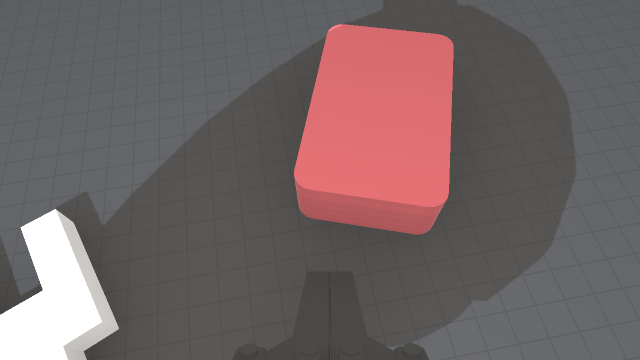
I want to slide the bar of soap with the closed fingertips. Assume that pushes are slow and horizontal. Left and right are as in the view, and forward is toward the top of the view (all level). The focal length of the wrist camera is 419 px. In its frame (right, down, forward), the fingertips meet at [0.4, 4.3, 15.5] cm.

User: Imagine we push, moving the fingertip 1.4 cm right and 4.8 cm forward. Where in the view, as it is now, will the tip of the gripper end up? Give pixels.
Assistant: [361, 181]

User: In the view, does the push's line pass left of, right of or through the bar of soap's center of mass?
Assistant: Through it

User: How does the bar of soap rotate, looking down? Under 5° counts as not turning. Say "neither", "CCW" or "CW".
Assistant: neither
